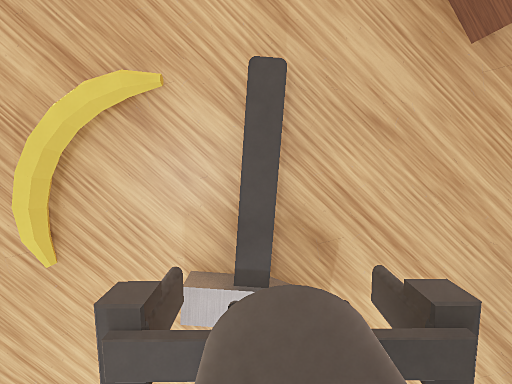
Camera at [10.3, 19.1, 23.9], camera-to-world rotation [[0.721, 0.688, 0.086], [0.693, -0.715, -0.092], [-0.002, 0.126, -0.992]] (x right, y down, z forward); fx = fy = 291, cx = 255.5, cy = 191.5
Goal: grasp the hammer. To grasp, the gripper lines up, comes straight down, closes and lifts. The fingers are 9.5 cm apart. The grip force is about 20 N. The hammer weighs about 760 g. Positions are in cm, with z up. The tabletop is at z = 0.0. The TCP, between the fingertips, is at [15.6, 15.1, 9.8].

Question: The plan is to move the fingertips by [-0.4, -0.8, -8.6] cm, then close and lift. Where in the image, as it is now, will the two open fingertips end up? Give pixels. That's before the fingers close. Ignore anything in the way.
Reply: [200, 241] and [318, 240]

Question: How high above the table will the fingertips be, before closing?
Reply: 1.1 cm

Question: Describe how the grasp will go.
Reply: It swings in the fingers, since they grip too far from its center of mass.

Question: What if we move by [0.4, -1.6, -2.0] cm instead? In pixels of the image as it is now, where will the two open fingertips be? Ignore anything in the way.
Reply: [179, 293] and [341, 292]
